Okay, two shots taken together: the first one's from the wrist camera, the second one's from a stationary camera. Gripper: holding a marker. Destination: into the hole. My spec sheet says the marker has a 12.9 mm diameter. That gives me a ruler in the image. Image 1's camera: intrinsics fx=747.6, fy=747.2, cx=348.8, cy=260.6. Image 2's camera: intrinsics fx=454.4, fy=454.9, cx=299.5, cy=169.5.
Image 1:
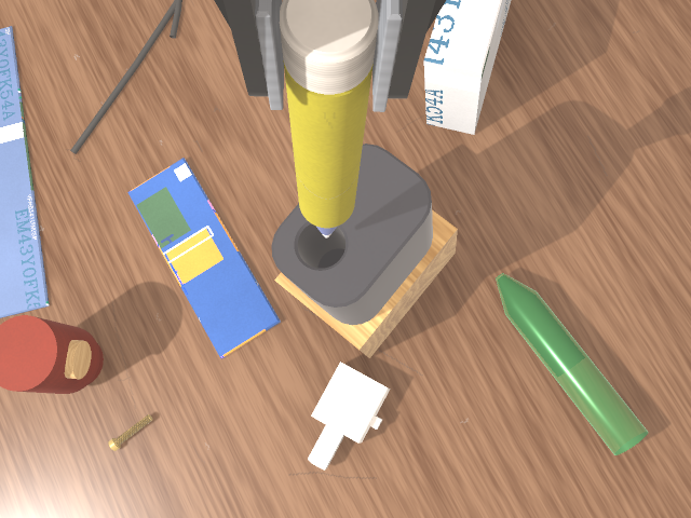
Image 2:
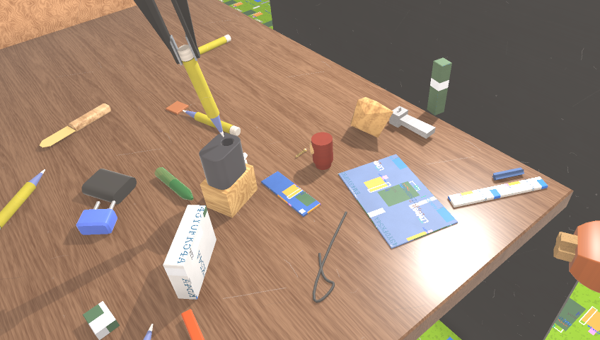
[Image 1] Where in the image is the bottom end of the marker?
(326, 235)

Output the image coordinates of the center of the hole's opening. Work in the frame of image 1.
(321, 243)

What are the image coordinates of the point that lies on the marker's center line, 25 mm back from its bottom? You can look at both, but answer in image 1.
(326, 208)

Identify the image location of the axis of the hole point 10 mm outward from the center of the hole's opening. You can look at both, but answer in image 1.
(315, 235)

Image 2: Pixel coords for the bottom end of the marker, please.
(223, 136)

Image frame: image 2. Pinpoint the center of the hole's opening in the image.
(227, 141)

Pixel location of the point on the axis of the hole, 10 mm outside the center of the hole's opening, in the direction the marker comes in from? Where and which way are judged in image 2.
(225, 134)

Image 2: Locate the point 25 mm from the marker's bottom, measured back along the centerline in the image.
(215, 118)

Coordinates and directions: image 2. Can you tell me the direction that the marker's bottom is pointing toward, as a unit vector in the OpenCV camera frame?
[0.22, 0.69, 0.69]

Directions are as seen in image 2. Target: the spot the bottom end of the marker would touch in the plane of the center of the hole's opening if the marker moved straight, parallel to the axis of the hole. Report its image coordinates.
(224, 142)

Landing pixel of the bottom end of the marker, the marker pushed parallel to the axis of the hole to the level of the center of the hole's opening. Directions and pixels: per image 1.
(330, 242)

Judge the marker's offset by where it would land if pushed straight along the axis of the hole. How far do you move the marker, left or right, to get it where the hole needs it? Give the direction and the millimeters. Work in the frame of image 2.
3 mm right

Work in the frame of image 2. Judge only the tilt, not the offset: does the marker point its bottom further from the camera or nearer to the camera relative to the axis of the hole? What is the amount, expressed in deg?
1° further

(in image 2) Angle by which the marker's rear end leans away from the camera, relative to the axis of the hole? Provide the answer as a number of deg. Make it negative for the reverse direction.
-1

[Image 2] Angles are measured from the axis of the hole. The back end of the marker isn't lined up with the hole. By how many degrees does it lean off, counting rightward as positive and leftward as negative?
-9°

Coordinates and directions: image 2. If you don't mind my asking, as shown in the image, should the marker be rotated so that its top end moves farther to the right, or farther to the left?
Its top end should move 9° farther to the right.
